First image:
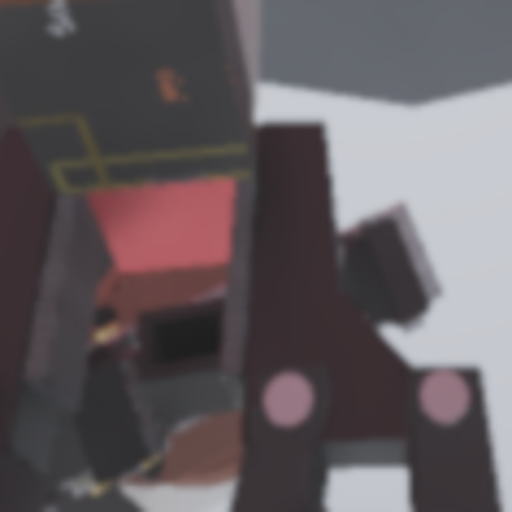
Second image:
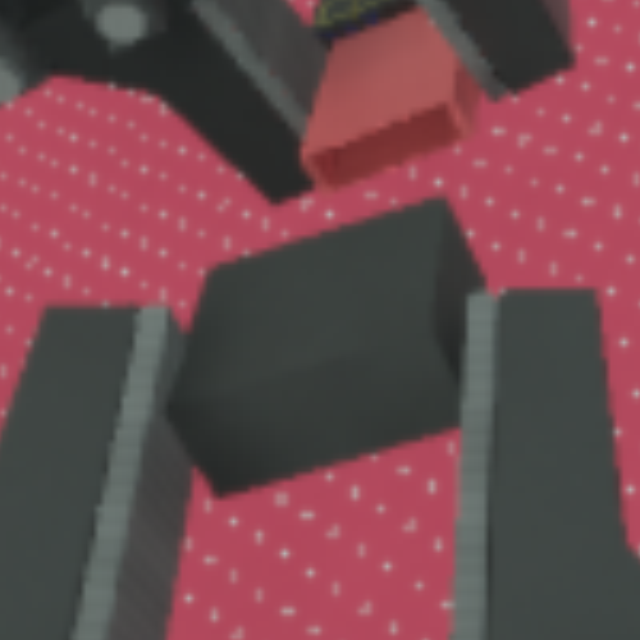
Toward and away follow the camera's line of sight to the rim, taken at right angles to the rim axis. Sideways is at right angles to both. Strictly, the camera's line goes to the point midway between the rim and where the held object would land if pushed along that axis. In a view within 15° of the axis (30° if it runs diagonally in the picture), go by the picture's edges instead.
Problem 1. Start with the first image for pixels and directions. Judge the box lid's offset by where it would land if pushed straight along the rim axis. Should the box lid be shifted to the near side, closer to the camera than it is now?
No
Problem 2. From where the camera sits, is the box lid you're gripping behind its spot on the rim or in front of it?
In front
